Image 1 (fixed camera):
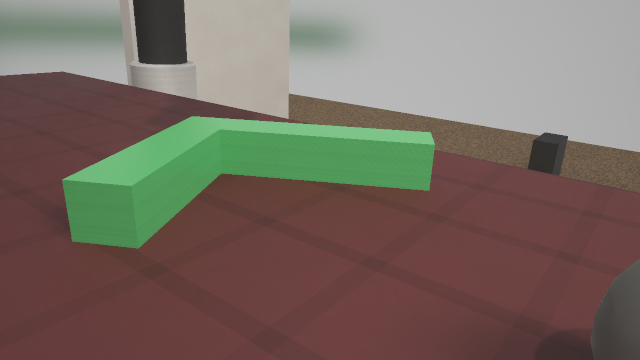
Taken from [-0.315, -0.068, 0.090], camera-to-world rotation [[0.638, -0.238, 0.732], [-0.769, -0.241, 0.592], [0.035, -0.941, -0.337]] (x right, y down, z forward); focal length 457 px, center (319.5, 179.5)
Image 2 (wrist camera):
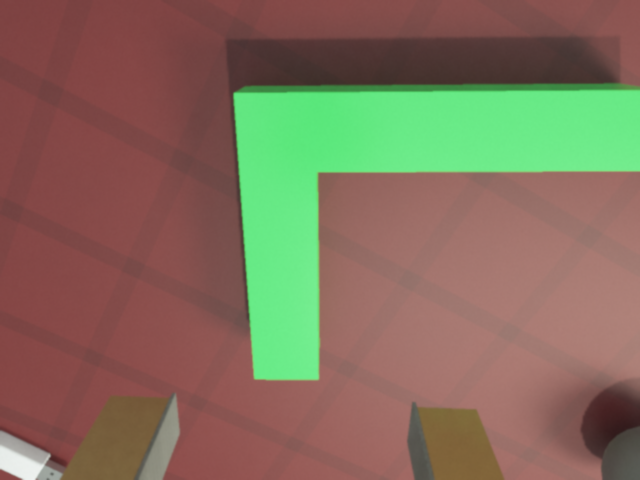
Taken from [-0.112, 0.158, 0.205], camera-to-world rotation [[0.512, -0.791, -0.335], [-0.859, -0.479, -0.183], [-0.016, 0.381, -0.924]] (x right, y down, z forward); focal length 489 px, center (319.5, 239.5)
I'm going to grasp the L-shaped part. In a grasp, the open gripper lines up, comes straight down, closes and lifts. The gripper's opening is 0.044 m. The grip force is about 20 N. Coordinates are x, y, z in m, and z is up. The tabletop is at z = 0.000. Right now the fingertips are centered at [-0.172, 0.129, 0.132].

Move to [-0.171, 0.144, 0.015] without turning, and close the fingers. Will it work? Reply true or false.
true

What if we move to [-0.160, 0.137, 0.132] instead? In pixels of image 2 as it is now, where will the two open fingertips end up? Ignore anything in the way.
[163, 347] and [410, 357]

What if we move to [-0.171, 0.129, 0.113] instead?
[203, 350] and [398, 357]

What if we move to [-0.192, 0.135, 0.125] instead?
[122, 438] and [326, 446]

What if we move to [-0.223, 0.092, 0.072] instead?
[261, 432] and [386, 437]

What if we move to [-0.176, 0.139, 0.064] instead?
[202, 256] and [341, 261]

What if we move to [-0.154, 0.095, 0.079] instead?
[362, 288] and [513, 294]
